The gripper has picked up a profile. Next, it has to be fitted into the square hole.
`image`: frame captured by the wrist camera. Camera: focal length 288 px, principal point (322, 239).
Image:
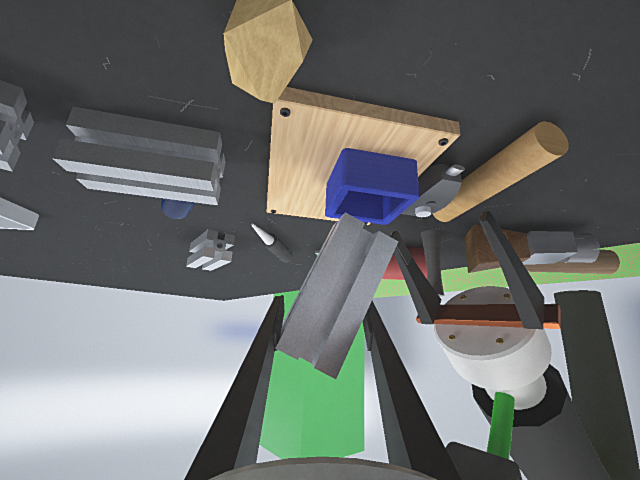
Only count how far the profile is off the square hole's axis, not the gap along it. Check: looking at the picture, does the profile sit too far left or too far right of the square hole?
Too far left
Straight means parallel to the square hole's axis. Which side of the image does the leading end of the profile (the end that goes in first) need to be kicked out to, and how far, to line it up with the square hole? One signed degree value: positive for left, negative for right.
24°
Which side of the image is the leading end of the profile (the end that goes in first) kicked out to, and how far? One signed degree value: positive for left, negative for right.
-24°
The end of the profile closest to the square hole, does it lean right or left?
It leans right.
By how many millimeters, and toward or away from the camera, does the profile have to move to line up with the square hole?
5.9 mm away from the camera.
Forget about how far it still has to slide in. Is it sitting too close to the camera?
Yes
